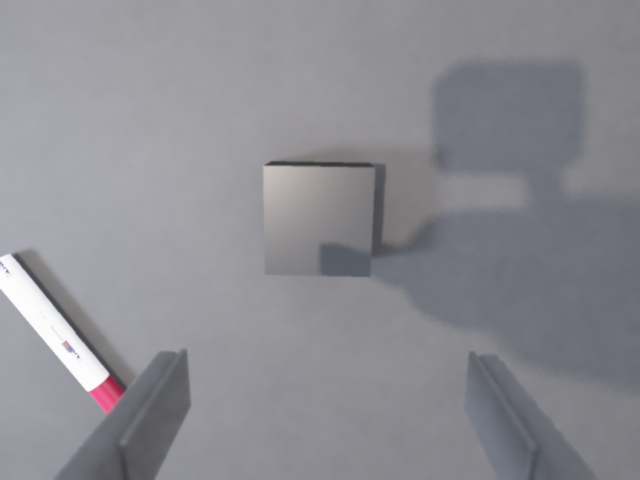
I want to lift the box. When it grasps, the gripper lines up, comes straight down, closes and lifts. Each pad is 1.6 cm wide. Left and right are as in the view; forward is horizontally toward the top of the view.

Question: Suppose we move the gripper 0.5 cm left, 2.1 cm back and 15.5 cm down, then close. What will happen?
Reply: It's held firmly, and lifts cleanly.

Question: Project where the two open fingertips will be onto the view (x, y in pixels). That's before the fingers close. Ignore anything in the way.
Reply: (262, 268) and (377, 268)
